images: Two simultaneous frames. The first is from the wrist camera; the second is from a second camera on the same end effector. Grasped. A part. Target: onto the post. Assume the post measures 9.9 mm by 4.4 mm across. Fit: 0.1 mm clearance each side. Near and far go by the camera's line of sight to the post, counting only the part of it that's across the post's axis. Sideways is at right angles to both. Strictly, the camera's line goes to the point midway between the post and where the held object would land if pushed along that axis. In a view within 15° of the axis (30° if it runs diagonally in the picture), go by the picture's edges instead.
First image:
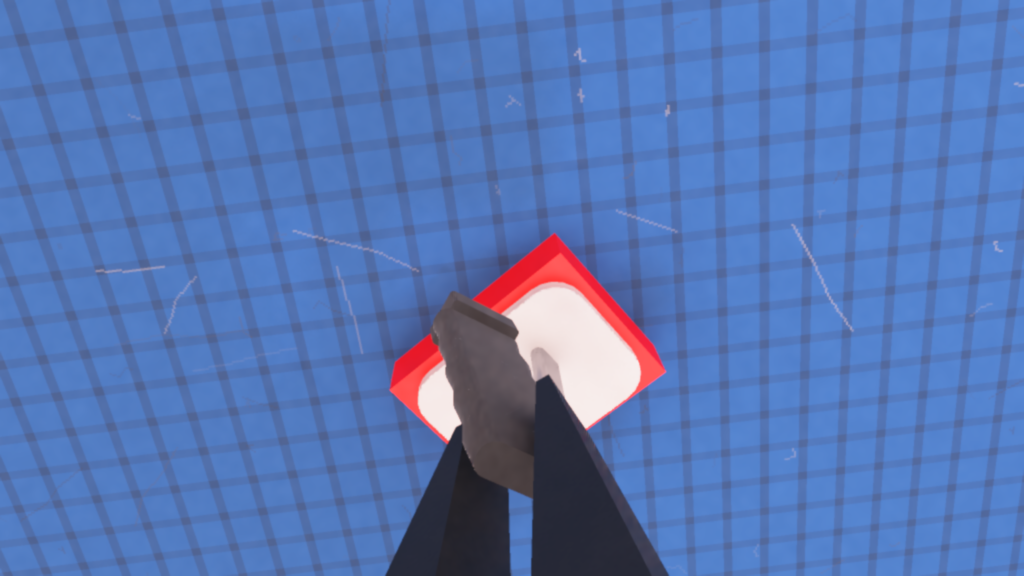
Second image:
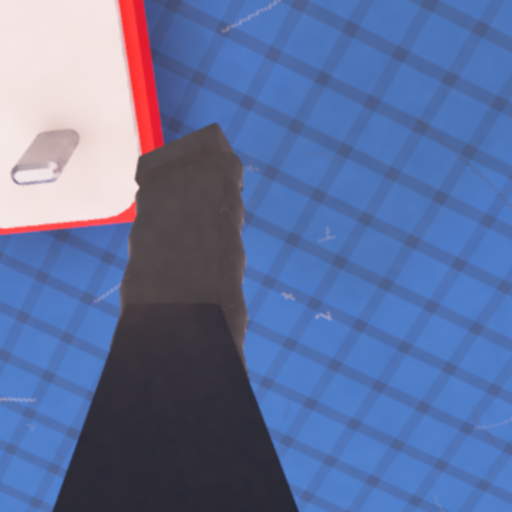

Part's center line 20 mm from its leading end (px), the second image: (186, 218)
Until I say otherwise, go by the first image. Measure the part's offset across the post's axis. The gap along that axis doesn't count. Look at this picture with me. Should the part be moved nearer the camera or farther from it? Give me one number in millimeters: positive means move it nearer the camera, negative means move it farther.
-25 mm
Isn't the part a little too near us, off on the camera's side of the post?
Yes
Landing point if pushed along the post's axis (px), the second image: (190, 159)
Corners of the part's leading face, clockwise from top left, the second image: (136, 156), (217, 120), (244, 170), (164, 204)
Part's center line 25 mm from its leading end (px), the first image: (486, 363)
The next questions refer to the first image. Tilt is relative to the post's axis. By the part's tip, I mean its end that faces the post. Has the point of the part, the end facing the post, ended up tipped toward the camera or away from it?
Away from it
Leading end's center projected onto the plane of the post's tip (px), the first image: (471, 321)
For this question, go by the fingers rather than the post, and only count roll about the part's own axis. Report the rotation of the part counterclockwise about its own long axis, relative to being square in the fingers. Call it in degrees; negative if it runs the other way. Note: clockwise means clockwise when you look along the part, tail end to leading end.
27.3
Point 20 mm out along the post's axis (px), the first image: (560, 451)
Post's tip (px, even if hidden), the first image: (552, 406)
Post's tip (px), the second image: (34, 175)
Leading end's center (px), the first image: (471, 325)
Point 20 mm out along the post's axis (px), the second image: (9, 211)
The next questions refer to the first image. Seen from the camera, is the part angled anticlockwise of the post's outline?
Yes
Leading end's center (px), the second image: (190, 163)
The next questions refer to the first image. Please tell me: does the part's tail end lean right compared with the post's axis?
Yes
